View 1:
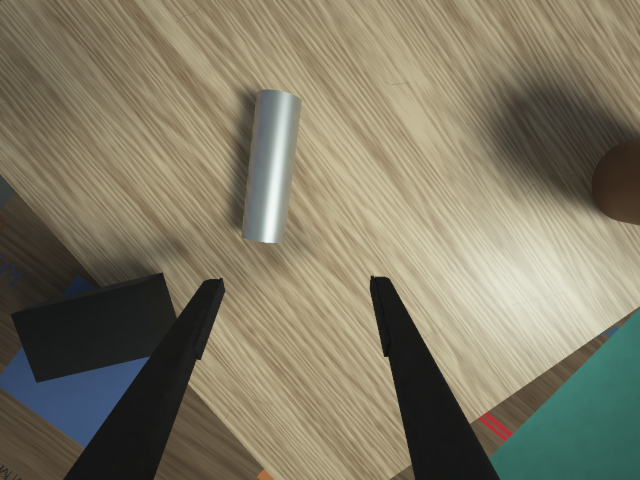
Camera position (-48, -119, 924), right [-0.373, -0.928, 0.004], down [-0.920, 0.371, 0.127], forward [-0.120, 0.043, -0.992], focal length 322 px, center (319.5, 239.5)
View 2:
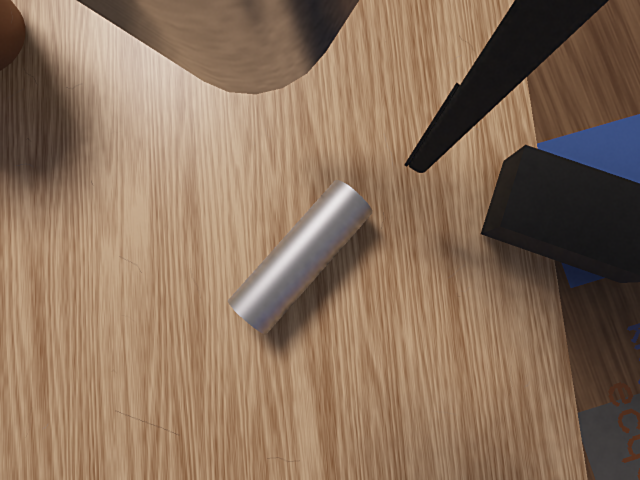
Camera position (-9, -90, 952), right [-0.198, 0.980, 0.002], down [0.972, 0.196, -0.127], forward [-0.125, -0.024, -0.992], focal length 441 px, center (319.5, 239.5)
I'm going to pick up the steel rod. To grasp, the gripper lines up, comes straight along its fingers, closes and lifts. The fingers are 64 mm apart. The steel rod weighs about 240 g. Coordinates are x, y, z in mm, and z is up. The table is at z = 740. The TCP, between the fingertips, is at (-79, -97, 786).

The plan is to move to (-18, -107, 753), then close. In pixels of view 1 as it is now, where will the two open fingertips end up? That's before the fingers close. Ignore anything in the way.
(212, 153) and (336, 151)

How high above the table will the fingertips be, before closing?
13 mm

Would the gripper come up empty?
No

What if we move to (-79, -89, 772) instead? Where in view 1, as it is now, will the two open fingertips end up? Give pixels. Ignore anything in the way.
(218, 282) and (350, 280)

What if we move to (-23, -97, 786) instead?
(169, 163) and (322, 161)
